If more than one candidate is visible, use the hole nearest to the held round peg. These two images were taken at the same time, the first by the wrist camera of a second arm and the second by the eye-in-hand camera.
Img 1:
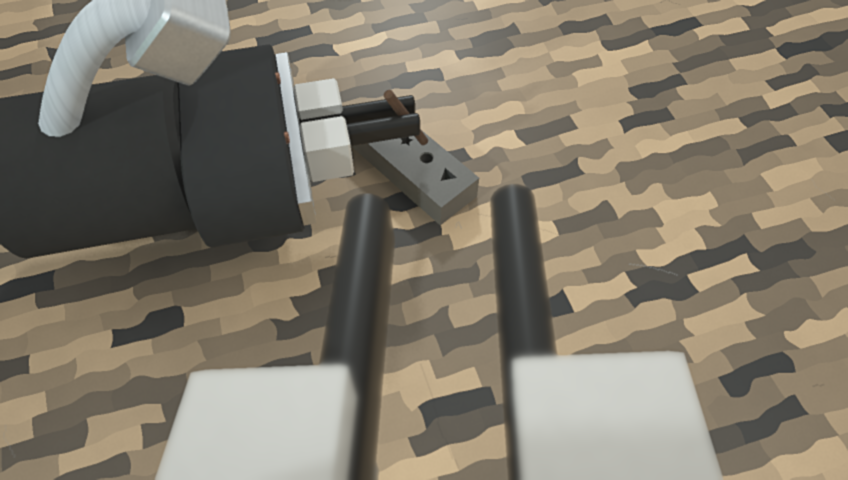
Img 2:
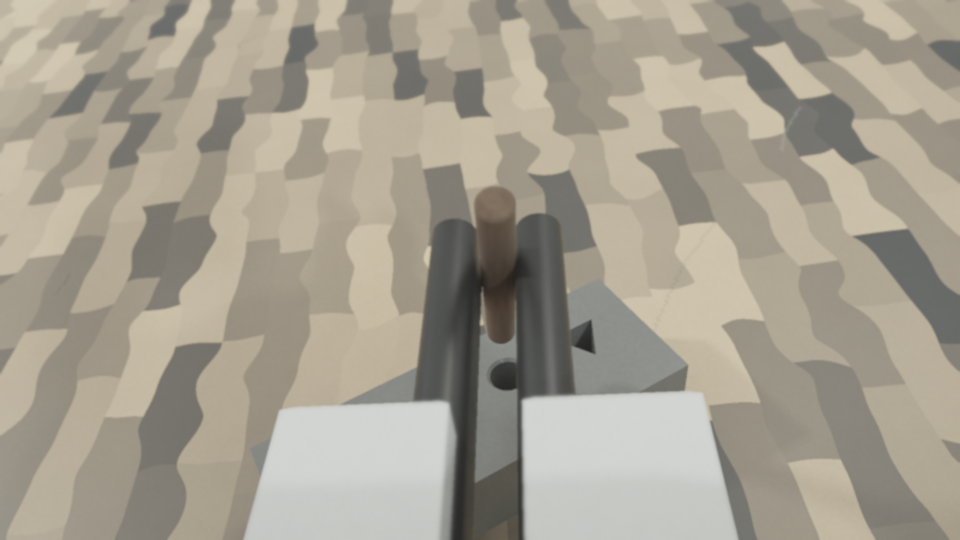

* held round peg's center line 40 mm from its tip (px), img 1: x=390, y=96
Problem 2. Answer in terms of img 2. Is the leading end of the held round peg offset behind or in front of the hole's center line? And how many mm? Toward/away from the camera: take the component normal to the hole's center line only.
in front, 1.2 mm
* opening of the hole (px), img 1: x=426, y=157
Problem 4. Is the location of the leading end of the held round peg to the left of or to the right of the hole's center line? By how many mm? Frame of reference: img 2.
left, 0.2 mm
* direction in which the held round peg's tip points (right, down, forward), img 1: [0.37, 0.36, 0.86]
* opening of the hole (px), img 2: x=507, y=374
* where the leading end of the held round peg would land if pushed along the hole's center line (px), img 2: x=507, y=379
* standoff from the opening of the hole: 12.4 mm
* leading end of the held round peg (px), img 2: x=501, y=331
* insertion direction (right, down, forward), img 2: [0.10, 0.73, 0.68]
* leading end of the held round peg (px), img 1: x=424, y=141
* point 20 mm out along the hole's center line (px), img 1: x=426, y=130
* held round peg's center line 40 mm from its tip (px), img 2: x=495, y=213
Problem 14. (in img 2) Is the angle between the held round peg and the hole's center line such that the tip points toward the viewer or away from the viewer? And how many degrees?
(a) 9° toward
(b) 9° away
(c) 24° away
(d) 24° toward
c
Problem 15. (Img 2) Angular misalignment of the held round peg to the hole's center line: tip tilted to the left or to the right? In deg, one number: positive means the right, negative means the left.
-1
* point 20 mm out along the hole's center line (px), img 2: x=497, y=292
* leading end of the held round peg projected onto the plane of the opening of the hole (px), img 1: x=424, y=157
